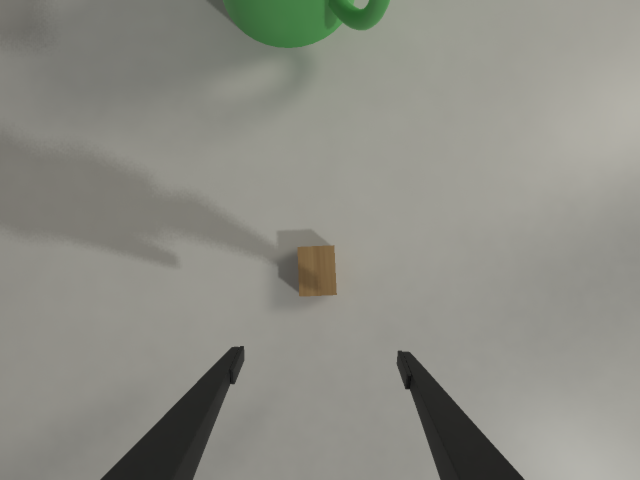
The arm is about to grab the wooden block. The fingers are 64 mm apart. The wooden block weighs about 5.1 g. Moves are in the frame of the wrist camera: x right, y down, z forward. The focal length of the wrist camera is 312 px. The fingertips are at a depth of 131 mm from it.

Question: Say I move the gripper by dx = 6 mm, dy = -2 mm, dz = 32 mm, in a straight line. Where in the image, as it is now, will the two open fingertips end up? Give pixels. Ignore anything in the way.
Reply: [270, 327] and [393, 330]

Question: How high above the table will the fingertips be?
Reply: 23 mm

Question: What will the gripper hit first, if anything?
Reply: Nothing

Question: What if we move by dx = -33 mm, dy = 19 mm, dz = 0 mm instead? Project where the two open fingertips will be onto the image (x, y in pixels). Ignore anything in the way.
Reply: [167, 396] and [319, 401]

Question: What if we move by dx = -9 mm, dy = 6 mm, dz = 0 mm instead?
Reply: [222, 366] and [374, 370]
